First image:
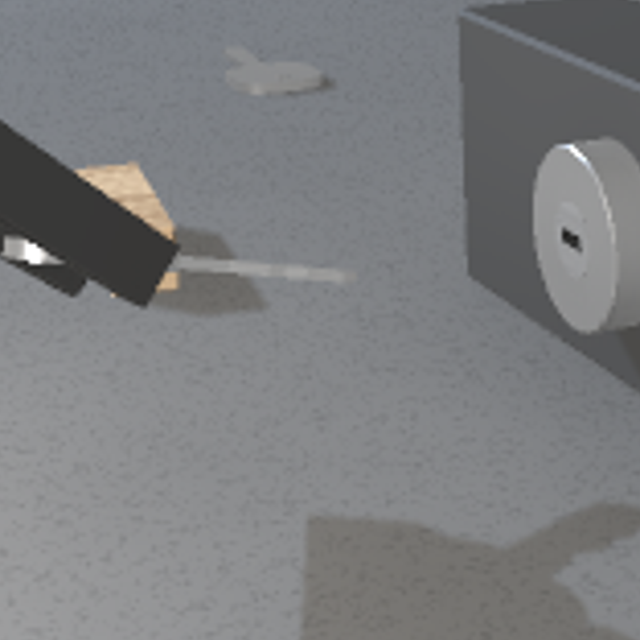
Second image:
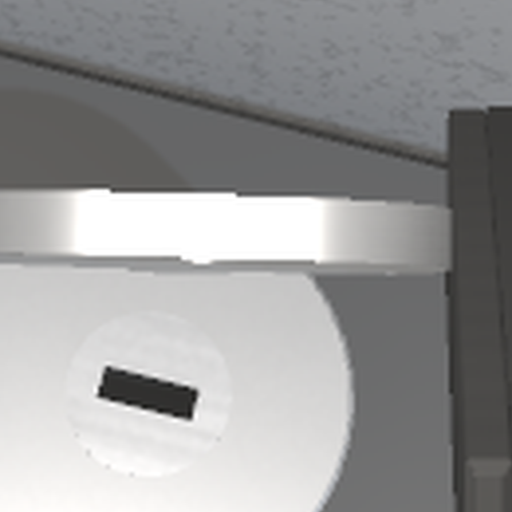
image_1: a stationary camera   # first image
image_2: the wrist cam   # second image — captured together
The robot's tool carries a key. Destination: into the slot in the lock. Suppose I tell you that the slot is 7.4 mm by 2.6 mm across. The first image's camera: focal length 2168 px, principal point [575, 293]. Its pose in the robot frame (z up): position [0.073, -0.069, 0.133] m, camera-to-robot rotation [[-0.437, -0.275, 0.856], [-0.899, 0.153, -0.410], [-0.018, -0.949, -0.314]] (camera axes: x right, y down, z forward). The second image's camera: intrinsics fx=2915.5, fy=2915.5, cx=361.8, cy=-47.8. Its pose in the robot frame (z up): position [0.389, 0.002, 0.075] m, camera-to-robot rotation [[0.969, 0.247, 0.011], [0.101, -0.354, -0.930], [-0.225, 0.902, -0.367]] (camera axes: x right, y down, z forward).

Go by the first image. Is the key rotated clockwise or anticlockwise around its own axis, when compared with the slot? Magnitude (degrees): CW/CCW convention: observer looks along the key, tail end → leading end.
anticlockwise, 13°
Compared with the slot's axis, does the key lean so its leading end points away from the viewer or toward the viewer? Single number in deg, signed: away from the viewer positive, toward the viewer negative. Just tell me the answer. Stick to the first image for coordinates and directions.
+2
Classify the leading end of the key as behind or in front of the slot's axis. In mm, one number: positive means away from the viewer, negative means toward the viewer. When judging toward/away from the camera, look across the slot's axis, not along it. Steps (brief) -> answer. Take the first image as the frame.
The first image: leading end at [354, 277], slot at [571, 239]
The second image: leading end at [173, 259], slot at [148, 393]
Let g be the gap along the axis, d the offset away from the first image's camera, and s the offset downward in the first image
s ≈ 0.4 mm
In the first image it looks 35.1 mm out along the axis: 0.91 g + 0.41 d = 35.1
In the second image it looks 0.3 mm across the axis (right is positive): 0.98 d - 0.22 s = 0.3
Solving: g = 38.4 mm, d = 0.4 mm
Final answer: +0.4
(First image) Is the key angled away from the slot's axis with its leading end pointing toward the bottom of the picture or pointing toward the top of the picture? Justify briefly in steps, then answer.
Leading end at [354, 277]
50 mm back along its center line: [37, 250]
If it were straight, that would be at [39, 327]
The difference has a component of 76.4 px toward the top of the picture
At about 6.74 px/mm, that's 76.4 / 6.74 = 11.3 mm
Its tail end leans asin(11.3 / 50) = 13° that way, so its leading end points toward the bottom of the picture
Final answer: down
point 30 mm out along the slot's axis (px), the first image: [403, 266]
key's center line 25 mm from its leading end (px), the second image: [186, 246]
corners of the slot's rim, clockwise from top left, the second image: [105, 365], [199, 389], [191, 421], [96, 397]
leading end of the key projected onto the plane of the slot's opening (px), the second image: [153, 388]
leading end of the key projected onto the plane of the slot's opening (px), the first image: [571, 242]
